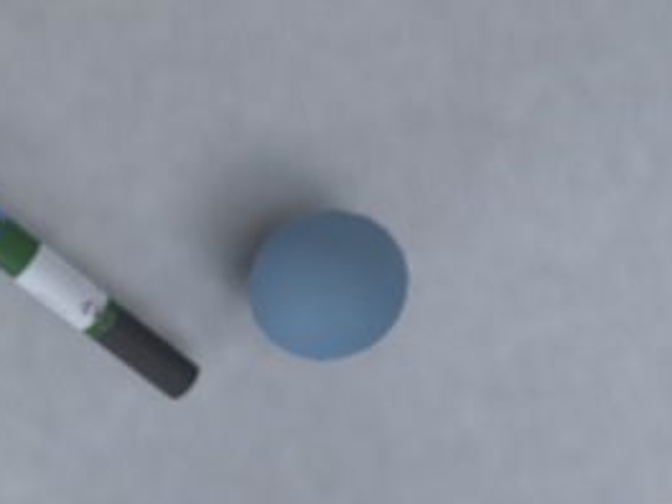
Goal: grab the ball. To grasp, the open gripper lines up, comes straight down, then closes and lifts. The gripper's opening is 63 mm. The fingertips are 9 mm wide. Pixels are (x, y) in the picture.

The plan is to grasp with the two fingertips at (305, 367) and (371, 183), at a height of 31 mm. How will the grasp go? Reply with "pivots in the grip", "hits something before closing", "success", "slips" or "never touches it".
success
